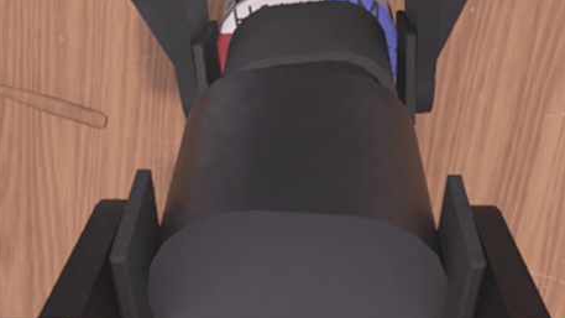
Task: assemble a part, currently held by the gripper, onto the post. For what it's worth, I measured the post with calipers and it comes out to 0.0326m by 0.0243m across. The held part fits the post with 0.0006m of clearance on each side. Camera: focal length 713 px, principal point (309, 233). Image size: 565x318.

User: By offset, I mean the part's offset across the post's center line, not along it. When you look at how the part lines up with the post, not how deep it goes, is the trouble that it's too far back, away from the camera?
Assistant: No

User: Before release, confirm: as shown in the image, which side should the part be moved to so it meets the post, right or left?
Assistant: Right

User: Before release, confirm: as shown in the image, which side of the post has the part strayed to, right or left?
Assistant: Left

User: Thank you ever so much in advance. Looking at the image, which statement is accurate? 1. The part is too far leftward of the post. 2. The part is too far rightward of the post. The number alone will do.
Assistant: 1

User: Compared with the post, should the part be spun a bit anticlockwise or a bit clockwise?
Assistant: anticlockwise

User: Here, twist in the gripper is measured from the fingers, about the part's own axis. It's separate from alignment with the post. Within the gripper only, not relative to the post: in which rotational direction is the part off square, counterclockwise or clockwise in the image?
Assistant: Clockwise

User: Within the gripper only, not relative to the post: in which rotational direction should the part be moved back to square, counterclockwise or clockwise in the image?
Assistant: Counterclockwise
